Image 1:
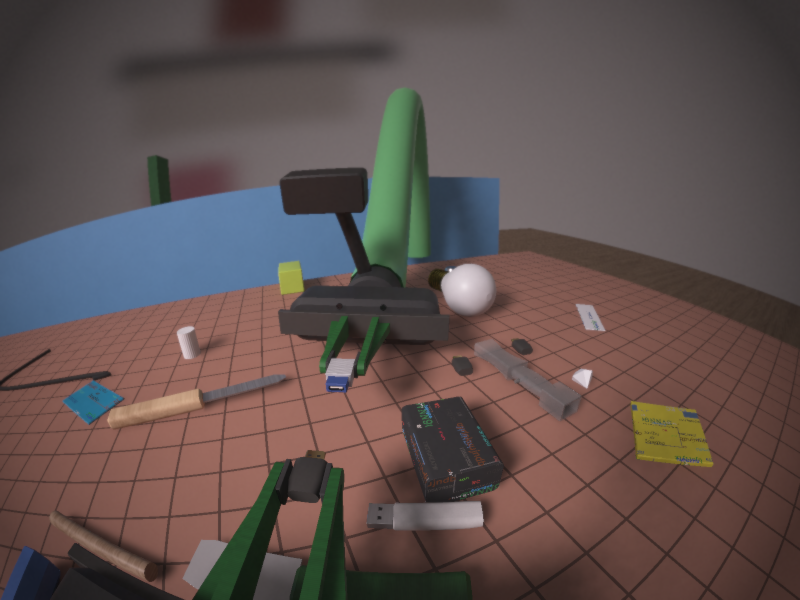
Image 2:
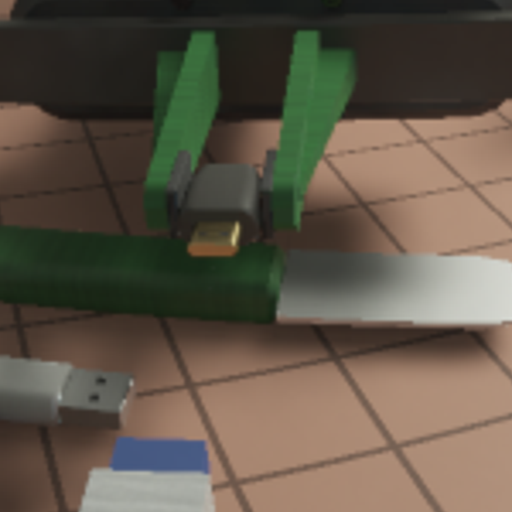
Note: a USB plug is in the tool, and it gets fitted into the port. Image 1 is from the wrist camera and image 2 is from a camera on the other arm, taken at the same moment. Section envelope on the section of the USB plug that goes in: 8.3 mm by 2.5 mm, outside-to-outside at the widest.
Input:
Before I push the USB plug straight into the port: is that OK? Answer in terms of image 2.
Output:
Yes. It's lined up and straight, so slide it straight in.
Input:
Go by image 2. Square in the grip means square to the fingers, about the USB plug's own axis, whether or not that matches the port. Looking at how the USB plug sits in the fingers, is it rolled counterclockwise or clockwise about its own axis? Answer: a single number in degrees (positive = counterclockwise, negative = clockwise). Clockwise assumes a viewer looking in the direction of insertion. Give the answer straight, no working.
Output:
0
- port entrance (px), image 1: (336, 388)
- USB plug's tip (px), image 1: (316, 452)
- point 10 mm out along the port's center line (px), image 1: (332, 398)
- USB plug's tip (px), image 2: (212, 250)
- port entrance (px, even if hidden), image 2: (164, 452)
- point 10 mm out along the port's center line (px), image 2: (175, 403)
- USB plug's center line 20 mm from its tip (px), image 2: (226, 191)
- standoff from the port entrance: 50 mm
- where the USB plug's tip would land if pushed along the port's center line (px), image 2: (164, 452)
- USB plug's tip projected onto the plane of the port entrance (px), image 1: (336, 388)
